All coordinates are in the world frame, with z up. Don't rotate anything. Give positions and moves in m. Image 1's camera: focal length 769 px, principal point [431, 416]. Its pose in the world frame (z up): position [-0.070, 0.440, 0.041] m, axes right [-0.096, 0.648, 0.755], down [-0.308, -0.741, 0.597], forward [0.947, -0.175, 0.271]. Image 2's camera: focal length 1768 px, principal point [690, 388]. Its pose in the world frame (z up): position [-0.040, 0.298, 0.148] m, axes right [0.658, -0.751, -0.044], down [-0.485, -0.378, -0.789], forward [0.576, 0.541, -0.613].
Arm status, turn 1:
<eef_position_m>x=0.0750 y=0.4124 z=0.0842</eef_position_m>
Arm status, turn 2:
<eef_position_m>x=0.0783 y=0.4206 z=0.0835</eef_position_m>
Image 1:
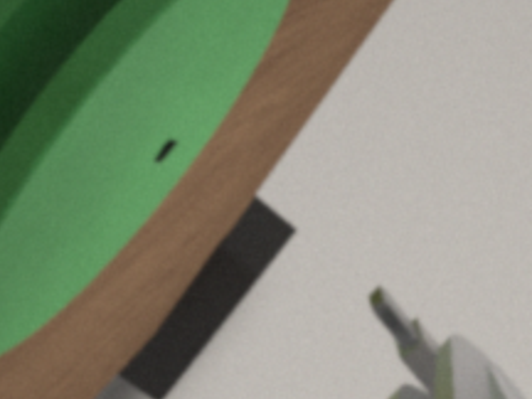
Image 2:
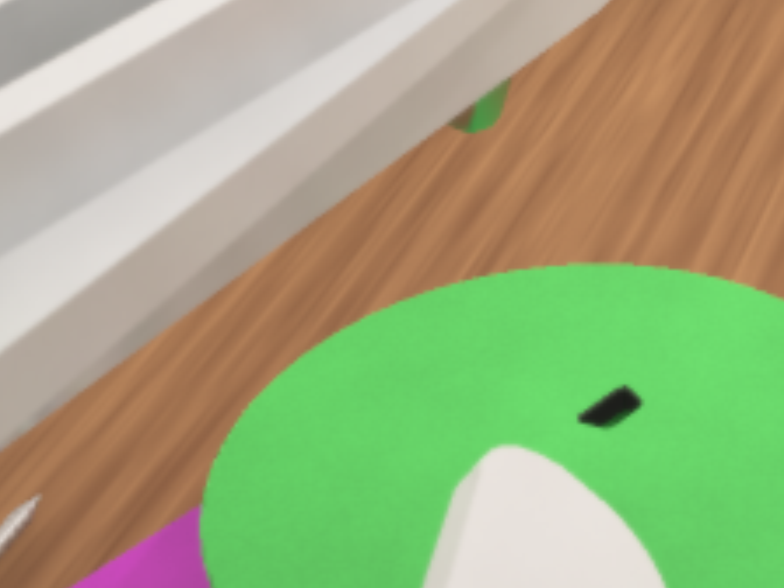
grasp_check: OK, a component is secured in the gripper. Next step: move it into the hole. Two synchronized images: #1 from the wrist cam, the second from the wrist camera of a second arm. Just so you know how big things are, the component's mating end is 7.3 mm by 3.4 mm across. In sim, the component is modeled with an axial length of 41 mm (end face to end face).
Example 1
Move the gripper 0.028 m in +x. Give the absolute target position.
x=0.1063 y=0.4206 z=0.0835
